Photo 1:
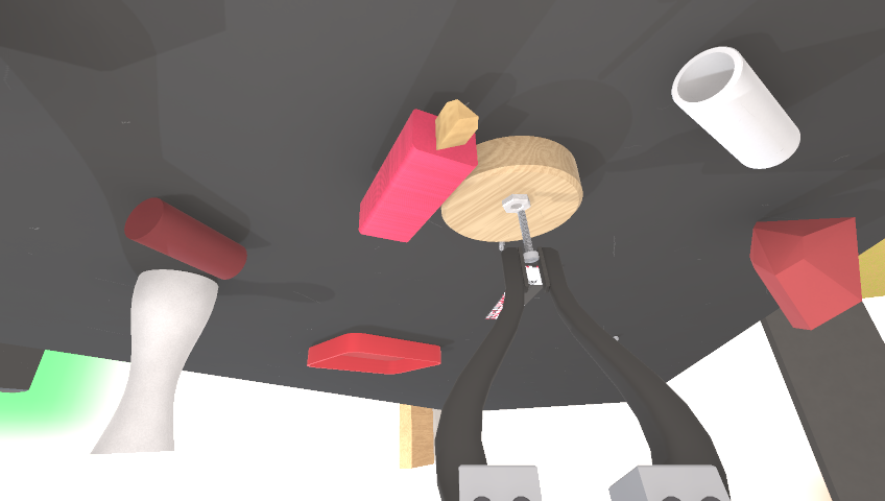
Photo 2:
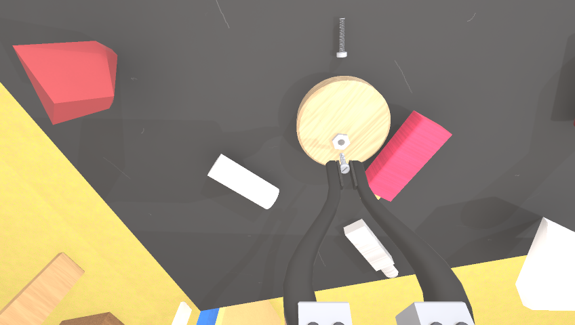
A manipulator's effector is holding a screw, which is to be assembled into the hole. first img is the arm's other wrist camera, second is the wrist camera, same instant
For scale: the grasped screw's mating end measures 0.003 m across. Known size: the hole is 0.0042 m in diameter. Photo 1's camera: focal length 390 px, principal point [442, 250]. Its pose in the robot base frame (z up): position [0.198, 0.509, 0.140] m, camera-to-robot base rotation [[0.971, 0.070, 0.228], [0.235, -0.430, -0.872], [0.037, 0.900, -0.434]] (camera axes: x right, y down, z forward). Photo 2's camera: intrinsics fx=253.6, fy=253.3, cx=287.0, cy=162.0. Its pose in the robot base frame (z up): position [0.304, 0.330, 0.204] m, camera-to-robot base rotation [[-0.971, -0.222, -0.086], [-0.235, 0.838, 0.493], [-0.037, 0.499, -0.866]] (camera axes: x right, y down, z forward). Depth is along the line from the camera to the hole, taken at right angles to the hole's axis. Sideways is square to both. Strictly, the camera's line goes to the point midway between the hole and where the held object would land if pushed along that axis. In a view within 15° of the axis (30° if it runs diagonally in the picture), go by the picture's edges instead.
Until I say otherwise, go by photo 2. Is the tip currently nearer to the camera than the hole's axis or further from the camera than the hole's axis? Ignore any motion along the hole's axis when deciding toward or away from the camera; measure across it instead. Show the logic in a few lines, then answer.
Photo 2: tip at [341, 154], hole at [341, 142]
Photo 1: tip at [521, 211], hole at [516, 207]
Let g be the gap along the axis, d the offset away from photo 2's camera, and s the offset to the right in photo 2
s ≈ -2.0 mm
In photo 2 it looks 7.1 mm out along the axis: 0.46 g + 0.89 d + 0.01 s = 7.1
In photo 1 it looks 2.0 mm out along the axis: 0.86 g - 0.51 d + 0.07 s = 2.0
Solving: g = 5.5 mm, d = 5.1 mm
=> Further
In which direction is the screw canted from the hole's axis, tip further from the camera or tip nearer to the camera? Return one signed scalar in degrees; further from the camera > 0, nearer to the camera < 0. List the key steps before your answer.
Tip at [341, 154]
10 mm back along its center line: [343, 161]
If it were straight, that would be at [344, 162]
The difference has a component of 1.3 px nearer to the camera
At about 1.47 px/mm, that's 1.3 / 1.47 = 0.9 mm
Its back end leans asin(0.9 / 10) = 5° that way, so its tip points further from the camera
=> 5
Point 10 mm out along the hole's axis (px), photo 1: [519, 229]
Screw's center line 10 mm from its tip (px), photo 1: [526, 236]
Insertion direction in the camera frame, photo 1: [-0.04, -0.90, 0.43]
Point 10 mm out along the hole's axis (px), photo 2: [343, 150]
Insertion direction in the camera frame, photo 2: [0.04, -0.50, 0.87]
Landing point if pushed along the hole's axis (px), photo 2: [340, 150]
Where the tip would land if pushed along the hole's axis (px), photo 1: [519, 199]
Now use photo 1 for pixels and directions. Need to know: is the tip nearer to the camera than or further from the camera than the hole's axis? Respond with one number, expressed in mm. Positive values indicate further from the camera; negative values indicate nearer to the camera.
-5.4
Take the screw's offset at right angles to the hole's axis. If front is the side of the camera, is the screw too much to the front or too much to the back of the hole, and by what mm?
Too much to the front, 5.4 mm.
